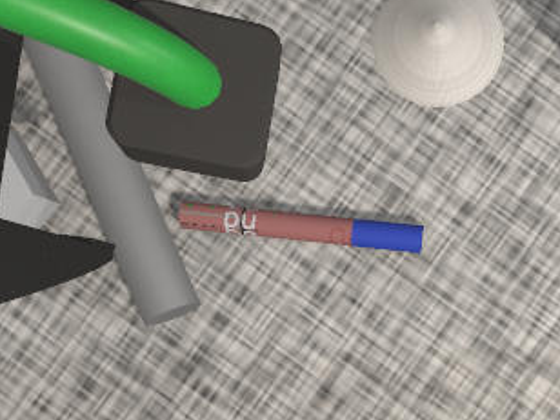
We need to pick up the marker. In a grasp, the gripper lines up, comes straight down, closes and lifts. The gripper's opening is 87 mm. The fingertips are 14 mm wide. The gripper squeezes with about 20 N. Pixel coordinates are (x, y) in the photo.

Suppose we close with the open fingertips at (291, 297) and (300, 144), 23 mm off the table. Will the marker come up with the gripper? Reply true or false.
false
